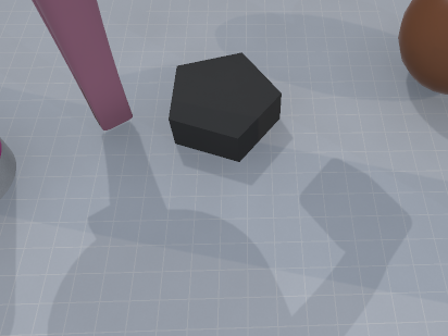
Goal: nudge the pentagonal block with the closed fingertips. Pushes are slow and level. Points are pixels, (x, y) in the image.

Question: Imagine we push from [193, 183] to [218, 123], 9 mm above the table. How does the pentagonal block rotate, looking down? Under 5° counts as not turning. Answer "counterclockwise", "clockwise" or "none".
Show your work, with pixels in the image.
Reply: In the image, it goes mostly up.
The center of mass is at [223, 105].
The push's line passes through the center of mass.
Pushing up, through the center of mass, slides it with almost no turn.
Answer: none
